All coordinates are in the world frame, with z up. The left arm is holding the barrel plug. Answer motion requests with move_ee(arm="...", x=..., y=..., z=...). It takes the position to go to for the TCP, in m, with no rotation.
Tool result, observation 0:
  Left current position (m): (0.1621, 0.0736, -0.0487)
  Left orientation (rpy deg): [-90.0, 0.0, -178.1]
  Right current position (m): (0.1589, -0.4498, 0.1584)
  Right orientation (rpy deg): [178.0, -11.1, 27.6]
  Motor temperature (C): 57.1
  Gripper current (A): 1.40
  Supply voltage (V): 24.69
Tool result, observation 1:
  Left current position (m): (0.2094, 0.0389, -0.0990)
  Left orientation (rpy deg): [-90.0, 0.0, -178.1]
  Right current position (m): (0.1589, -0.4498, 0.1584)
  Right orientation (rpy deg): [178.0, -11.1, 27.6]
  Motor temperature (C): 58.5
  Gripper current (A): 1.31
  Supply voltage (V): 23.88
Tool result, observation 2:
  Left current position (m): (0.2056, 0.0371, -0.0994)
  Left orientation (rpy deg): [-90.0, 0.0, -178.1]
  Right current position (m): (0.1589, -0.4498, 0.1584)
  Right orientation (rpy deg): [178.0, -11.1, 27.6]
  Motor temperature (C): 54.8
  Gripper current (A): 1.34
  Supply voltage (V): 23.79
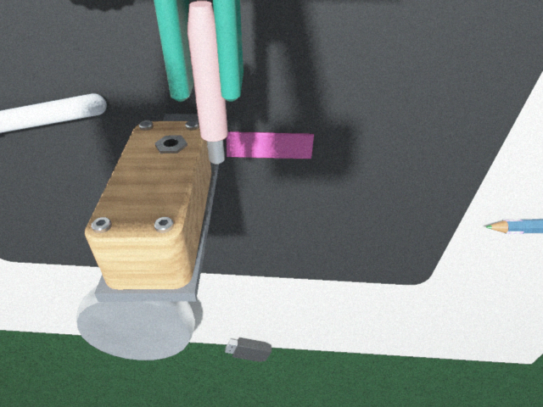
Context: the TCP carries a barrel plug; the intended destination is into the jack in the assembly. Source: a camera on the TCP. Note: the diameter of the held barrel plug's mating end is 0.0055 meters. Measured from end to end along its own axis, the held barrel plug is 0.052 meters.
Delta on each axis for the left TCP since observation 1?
(-0.0038, -0.0018, -0.0004)
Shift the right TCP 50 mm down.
move_ee(arm="right", x=0.1589, y=-0.4498, z=0.1084)
